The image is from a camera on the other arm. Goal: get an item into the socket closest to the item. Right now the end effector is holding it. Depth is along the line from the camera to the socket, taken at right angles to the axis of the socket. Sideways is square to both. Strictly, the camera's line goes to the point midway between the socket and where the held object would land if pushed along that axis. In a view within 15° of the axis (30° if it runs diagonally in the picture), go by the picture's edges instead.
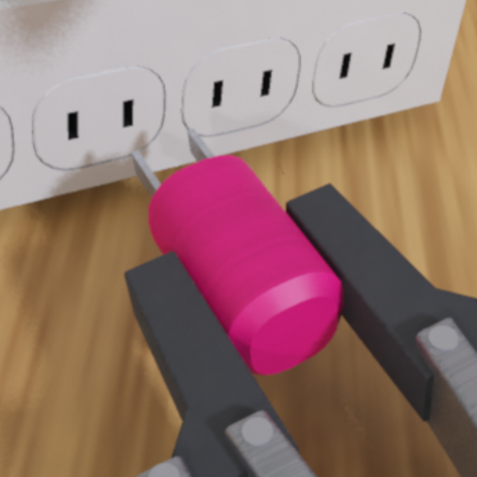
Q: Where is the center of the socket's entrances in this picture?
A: [100, 119]

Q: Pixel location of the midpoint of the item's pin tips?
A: [163, 150]

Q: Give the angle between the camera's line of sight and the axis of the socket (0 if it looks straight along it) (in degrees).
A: 41

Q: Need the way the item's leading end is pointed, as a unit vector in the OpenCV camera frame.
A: [-0.44, -0.58, 0.68]

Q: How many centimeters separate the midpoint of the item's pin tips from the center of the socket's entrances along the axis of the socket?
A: 1.50 cm

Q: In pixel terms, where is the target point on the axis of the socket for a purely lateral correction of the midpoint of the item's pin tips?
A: [126, 159]

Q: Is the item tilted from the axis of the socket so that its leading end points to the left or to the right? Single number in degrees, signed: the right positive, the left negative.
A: 0

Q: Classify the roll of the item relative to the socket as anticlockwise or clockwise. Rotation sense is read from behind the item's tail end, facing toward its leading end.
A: anticlockwise

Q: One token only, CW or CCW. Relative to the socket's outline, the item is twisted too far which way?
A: CCW

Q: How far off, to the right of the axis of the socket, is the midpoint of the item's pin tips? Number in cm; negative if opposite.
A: 0.75

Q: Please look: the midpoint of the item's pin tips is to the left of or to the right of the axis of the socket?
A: right

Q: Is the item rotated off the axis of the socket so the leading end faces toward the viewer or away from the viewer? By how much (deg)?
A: 0°

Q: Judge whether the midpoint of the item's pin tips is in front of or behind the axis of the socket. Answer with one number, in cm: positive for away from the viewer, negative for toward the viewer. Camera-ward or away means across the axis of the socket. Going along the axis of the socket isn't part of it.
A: 0.37

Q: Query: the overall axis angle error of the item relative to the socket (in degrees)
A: 0
